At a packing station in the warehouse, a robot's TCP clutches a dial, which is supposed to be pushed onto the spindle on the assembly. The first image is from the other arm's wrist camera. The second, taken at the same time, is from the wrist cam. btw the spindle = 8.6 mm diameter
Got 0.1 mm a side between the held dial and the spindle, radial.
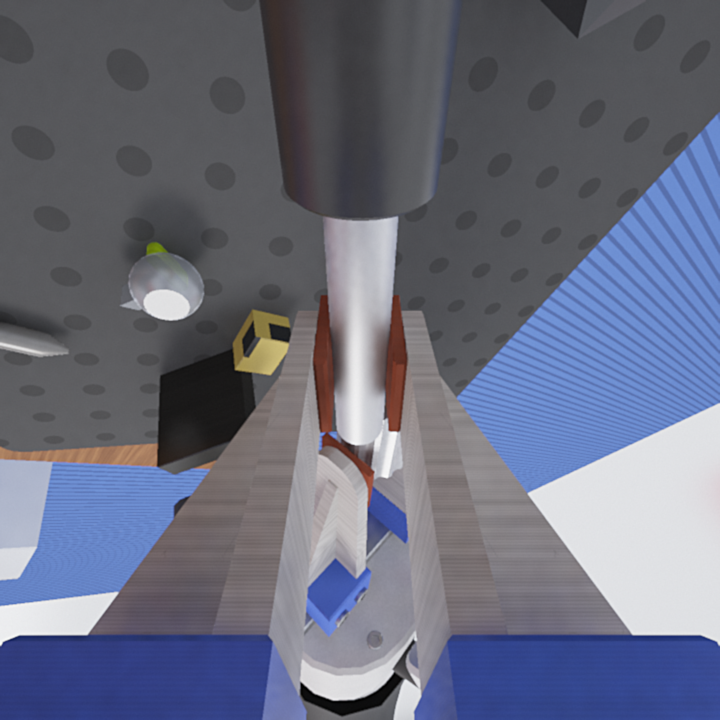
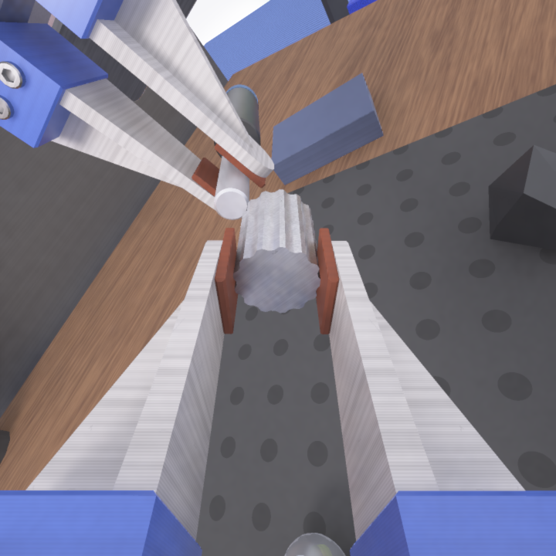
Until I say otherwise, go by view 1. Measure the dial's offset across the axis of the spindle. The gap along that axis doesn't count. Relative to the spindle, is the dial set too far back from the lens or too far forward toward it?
Too far back from the lens, 11.2 mm.
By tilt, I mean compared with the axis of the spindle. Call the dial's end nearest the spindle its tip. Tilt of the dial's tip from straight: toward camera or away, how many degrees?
Away, 2°
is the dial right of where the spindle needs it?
yes
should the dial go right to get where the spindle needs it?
no
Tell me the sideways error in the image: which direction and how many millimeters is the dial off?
Right, 3.9 mm
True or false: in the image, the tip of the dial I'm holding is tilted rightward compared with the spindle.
True
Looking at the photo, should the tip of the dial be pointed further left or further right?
It should be pointed further left.
